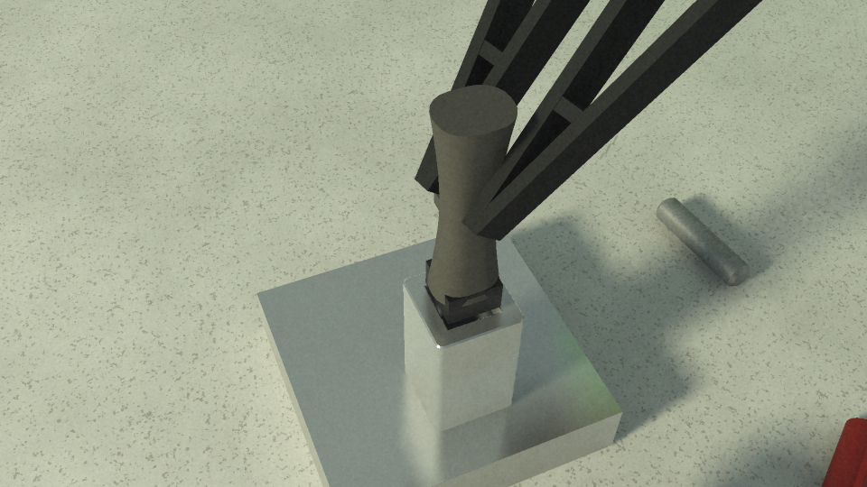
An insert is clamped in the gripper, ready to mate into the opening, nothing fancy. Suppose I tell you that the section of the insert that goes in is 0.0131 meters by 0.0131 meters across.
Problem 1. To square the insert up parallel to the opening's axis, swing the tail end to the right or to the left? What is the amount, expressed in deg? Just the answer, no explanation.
0 degrees
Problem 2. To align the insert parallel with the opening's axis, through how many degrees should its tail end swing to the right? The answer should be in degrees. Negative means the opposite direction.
0
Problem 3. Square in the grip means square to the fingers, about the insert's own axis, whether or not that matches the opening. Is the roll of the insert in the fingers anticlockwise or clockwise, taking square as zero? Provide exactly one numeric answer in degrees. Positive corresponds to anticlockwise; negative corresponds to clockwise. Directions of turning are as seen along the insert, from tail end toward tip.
-15
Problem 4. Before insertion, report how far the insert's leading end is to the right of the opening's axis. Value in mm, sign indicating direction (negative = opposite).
-0.1
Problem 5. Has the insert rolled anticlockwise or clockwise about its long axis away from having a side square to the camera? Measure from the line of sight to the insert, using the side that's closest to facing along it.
Anticlockwise
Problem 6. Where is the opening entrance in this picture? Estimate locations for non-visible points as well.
x=463, y=298
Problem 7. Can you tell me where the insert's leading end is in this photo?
x=462, y=296
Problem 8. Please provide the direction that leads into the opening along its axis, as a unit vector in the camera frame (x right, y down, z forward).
[-0.01, 0.67, 0.74]
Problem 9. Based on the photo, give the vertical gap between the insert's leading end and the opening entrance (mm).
0.8
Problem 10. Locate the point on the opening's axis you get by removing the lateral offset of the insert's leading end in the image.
x=463, y=296
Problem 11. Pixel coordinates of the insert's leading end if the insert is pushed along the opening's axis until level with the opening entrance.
x=462, y=298
